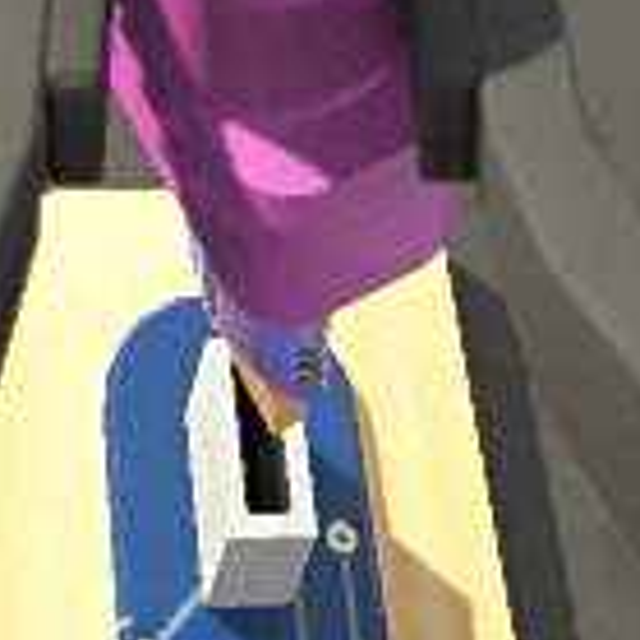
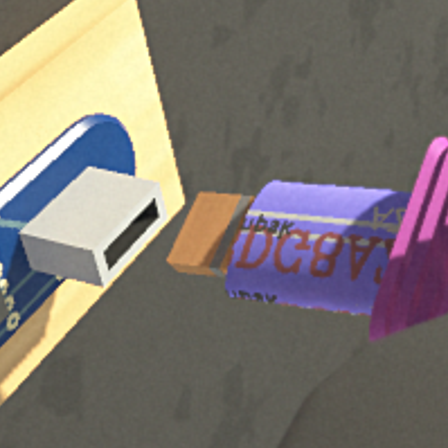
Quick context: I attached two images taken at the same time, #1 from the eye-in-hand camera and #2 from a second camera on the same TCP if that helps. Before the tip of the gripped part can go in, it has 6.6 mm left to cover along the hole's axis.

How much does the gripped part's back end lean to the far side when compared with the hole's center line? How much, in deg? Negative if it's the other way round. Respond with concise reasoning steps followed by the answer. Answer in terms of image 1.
Tip at (254, 364)
30 mm back along its center line: (256, 74)
If it were straight, that would be at (346, 68)
The difference has a component of 32.4 px to the near side
At about 18.1 px/mm, that's 32.4 / 18.1 = 1.8 mm
Its back end leans asin(1.8 / 30) = 3° that way, so its tip points to the far side
Answer: -3
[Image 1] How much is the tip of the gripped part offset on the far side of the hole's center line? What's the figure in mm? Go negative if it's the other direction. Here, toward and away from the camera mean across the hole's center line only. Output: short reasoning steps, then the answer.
Image 1: tip at (254, 364), hole at (260, 434)
Image 2: tip at (187, 230), hole at (132, 233)
Let g be the gap along the axis, d the offset away from image 1's camera, and s the offset to the right in image 1
s ≈ -1.5 mm
In image 1 it looks 3.3 mm out along the axis: 0.44 g + 0.9 d + 0.01 s = 3.3
In image 2 it looks 5.3 mm out along the axis: 0.83 g + 0.51 d + 0.23 s = 5.3
Solving: g = 6.5 mm, d = 0.5 mm
Answer: 0.5
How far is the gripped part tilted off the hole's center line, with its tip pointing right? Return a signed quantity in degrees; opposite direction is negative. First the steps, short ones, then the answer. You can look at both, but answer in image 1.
Tip at (254, 364)
30 mm back along its center line: (256, 74)
If it were straight, that would be at (346, 68)
The difference has a component of 83.2 px left
At about 21.03 px/mm, that's 83.2 / 21.03 = 4.0 mm
Its back end leans asin(4.0 / 30) = 8° that way, so its tip points right
Answer: 8
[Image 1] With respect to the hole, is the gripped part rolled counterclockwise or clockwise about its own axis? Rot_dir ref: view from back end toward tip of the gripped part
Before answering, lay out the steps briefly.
Across its tip, its midline runs from (239, 371) to (269, 356)
Matched to the hole, that would run from (237, 365) to (271, 362)
So it's rolled about 21° counterclockwise
Answer: Counterclockwise
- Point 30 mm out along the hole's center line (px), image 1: (350, 159)
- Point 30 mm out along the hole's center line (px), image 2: (383, 293)
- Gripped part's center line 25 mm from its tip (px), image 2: (394, 252)
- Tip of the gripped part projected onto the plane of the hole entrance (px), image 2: (135, 218)
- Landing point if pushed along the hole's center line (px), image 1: (237, 417)
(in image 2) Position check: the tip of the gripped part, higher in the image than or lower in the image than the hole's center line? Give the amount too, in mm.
Higher, 1.6 mm
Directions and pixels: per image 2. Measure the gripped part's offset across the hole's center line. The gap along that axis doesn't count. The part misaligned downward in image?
No
